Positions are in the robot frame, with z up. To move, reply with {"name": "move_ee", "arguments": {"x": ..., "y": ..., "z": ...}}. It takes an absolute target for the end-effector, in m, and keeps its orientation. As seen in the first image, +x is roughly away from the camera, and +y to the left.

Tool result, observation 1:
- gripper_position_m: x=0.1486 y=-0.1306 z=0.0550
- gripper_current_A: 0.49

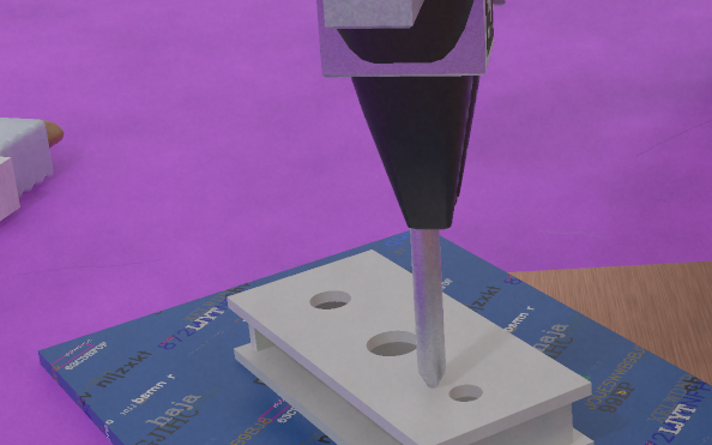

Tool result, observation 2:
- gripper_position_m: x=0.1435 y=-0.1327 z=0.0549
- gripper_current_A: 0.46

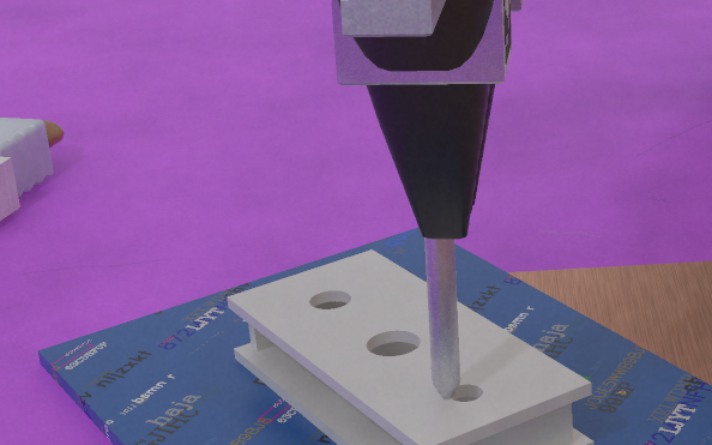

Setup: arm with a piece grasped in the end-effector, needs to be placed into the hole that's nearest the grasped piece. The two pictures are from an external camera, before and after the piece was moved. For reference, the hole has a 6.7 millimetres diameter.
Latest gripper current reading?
0.46 A

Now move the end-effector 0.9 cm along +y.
{"name": "move_ee", "arguments": {"x": 0.1435, "y": -0.1237, "z": 0.0549}}
